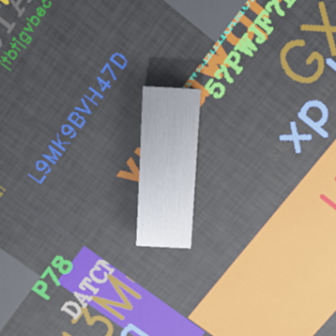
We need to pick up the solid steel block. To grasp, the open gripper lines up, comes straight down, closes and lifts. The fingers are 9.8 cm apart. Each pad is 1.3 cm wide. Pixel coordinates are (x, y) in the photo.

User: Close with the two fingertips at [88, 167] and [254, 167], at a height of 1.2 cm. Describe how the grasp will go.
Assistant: It's held firmly, and lifts cleanly.
